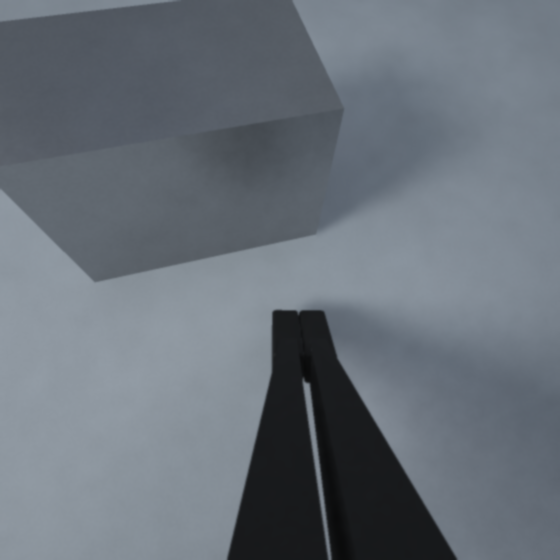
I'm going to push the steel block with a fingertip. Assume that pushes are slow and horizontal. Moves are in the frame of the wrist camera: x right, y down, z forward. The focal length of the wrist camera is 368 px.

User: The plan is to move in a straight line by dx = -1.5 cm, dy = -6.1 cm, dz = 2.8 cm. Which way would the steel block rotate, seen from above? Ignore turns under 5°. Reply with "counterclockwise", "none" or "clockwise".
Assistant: counterclockwise

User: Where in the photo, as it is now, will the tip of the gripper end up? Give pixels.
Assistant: (258, 170)

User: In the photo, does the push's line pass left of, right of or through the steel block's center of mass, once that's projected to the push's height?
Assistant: Right of it

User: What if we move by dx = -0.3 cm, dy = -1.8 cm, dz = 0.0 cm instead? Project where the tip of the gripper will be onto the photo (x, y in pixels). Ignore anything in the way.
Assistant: (289, 269)

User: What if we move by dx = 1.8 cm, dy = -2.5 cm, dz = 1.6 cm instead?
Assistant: (342, 253)
